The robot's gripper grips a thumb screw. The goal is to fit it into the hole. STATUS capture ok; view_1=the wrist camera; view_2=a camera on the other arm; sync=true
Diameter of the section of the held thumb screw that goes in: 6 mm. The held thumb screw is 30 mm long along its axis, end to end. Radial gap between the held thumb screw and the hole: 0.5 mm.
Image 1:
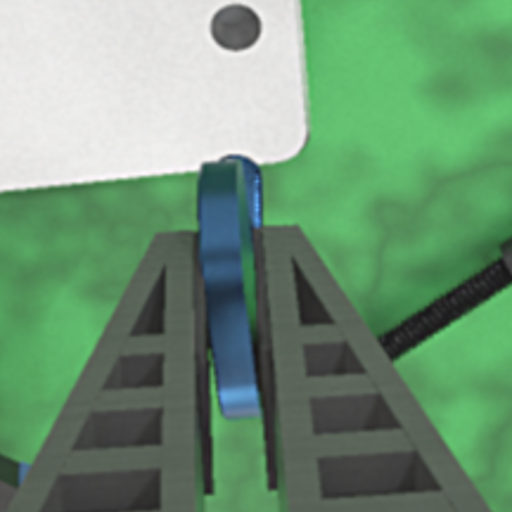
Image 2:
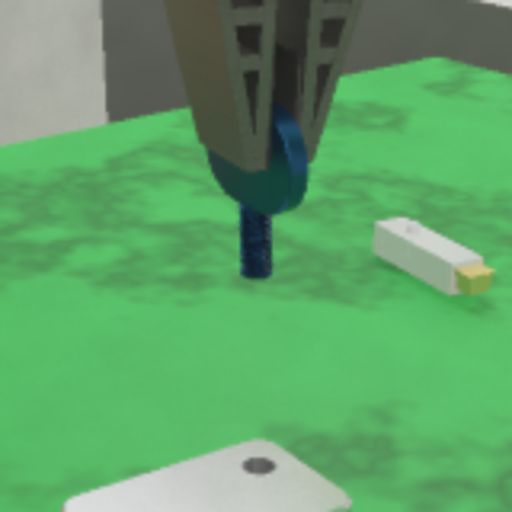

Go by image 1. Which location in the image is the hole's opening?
(235,27)
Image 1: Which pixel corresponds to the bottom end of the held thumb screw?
(235,176)
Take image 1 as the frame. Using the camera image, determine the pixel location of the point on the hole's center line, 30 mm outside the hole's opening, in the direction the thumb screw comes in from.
(243,136)
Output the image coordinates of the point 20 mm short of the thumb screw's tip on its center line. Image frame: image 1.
(232,283)
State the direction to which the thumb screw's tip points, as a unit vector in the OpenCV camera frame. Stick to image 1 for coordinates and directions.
[-0.04, -0.47, 0.88]
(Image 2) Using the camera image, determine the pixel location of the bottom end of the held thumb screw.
(256,274)
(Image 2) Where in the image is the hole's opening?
(259,466)
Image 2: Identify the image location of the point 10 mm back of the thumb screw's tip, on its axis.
(255,219)
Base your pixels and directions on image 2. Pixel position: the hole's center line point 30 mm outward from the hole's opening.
(261,322)
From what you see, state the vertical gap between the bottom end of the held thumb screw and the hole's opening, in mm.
39
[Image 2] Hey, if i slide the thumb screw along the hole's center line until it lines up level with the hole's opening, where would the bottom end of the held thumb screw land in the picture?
(253,467)
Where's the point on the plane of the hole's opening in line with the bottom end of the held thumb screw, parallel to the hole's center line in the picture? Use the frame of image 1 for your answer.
(227,26)
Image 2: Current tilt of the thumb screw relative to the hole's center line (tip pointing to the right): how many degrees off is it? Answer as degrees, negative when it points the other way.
2
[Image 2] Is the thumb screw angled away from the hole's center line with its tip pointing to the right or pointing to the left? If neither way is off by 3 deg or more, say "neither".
neither
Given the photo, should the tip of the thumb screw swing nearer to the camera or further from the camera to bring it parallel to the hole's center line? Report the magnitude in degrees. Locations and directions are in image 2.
1 deg nearer
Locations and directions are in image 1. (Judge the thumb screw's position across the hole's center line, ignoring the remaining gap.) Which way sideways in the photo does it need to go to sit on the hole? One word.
right
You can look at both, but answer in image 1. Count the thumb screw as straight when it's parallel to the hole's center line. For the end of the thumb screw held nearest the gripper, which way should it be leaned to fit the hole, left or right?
right
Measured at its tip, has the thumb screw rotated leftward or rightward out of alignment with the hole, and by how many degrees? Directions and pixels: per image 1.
Rightward, 2°
